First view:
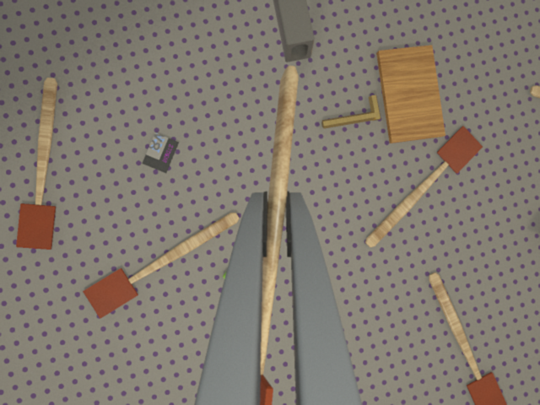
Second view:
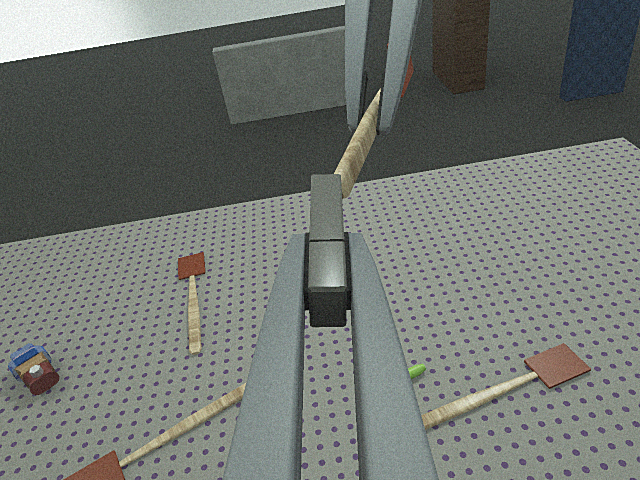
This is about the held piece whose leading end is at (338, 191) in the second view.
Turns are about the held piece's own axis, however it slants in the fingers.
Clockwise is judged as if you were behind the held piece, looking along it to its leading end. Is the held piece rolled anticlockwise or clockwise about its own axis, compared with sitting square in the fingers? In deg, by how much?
clockwise, 16.5 deg
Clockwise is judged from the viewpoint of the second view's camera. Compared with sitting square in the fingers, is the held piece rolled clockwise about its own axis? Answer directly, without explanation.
no
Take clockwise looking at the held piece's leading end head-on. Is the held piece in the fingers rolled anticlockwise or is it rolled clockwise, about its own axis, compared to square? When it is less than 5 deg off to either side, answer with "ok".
anticlockwise
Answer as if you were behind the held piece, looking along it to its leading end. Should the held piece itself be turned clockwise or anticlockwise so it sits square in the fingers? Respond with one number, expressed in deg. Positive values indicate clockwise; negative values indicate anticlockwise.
-16.5
